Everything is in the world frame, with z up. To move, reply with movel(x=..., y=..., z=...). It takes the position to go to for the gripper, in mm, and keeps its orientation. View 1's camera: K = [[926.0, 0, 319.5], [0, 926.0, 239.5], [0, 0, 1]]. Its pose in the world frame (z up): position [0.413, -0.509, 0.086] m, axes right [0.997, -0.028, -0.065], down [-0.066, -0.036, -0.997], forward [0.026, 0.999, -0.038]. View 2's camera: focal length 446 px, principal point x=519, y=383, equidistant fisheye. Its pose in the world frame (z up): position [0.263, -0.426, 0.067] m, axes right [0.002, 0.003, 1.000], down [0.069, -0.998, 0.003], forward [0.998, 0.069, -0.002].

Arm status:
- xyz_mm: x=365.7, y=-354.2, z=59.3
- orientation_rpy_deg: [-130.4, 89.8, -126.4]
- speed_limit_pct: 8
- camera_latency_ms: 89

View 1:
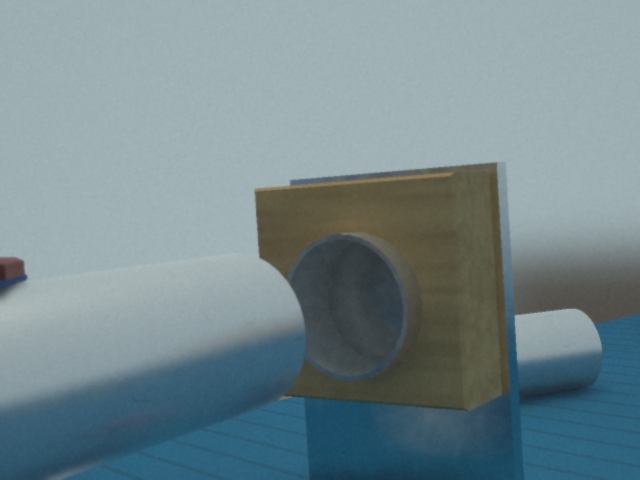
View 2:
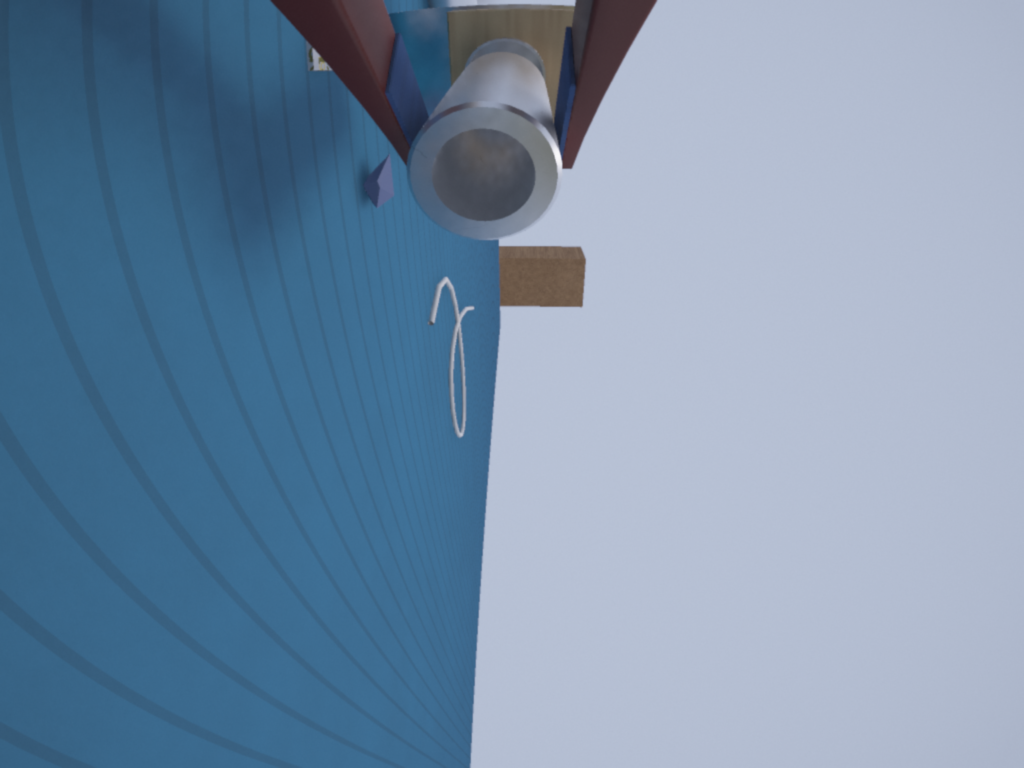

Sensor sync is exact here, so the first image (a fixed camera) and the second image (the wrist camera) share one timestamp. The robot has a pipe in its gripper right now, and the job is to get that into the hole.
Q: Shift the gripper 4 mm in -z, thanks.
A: movel(x=365.7, y=-354.2, z=55.3)
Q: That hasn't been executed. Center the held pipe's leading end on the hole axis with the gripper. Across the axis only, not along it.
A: movel(x=365.8, y=-354.3, z=59.2)
